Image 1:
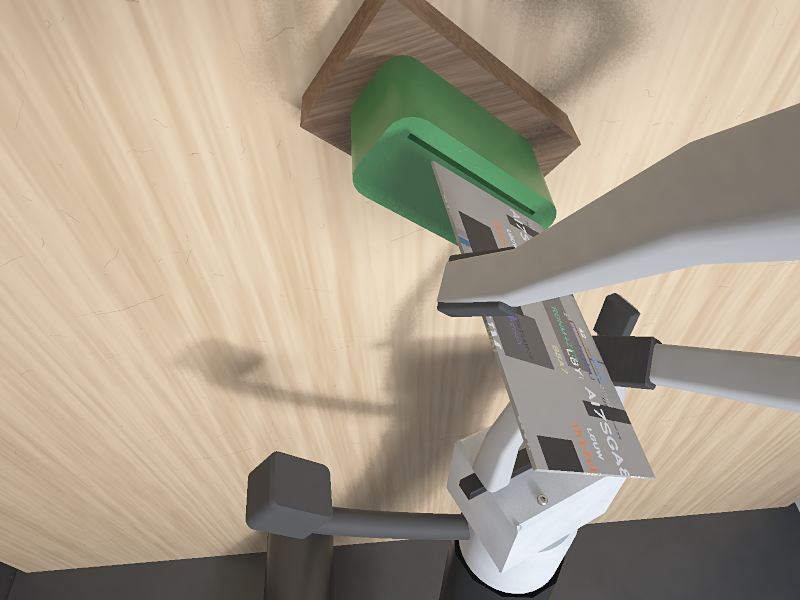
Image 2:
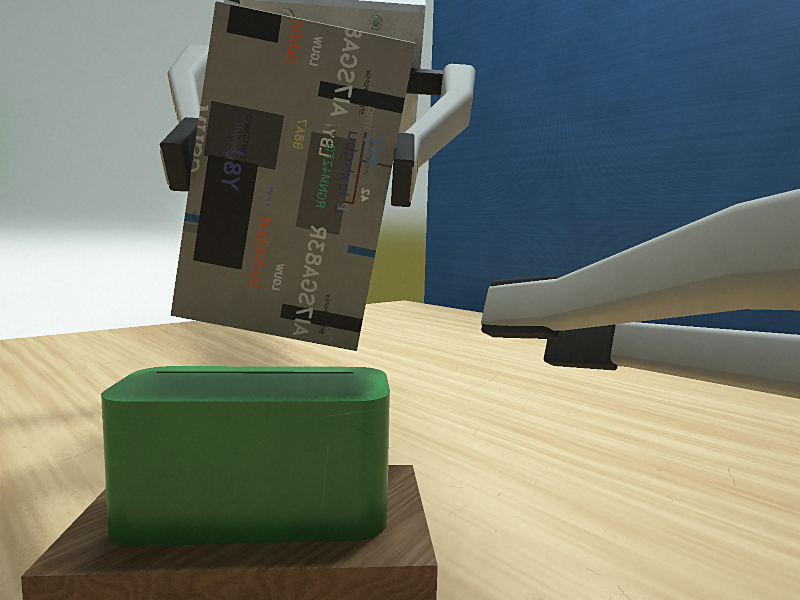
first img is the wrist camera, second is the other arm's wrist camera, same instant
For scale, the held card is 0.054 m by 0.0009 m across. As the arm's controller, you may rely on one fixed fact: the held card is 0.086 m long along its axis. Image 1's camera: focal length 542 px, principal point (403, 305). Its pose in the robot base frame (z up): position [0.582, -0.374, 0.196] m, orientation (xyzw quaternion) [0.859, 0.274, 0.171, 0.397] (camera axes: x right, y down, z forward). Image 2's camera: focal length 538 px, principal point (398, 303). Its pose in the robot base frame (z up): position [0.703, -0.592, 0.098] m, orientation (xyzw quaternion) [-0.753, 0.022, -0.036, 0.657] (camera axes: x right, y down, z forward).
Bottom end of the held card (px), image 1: (492, 197)
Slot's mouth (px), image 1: (476, 177)
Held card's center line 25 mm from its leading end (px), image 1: (517, 261)
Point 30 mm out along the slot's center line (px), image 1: (493, 243)
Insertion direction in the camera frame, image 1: [-0.08, -0.78, 0.63]
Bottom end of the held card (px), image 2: (264, 333)
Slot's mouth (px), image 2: (256, 372)
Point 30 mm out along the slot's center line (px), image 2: (255, 267)
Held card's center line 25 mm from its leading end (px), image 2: (278, 247)
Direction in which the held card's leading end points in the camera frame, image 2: [-0.19, 0.97, 0.13]
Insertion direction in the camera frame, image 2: [-0.03, 0.99, 0.13]
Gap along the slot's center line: 10.8 mm
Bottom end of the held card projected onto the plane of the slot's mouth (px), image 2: (264, 370)
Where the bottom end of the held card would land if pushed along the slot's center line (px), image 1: (485, 175)

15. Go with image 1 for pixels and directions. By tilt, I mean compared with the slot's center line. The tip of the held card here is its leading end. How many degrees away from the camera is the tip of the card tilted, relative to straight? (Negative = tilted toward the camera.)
-8°

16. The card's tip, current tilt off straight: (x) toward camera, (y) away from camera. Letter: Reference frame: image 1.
x

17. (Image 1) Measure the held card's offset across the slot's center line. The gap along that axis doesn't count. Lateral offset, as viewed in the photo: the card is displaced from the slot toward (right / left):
Right

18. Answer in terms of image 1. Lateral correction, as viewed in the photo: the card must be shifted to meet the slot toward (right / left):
Left

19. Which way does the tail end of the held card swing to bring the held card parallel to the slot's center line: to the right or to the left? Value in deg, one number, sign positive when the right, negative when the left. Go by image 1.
-5

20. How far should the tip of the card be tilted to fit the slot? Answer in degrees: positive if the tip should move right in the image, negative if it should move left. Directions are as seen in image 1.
+5°

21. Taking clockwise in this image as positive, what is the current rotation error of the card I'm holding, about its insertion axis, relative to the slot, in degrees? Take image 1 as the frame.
+4°

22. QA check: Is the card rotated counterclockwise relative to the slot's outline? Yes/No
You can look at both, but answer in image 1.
No
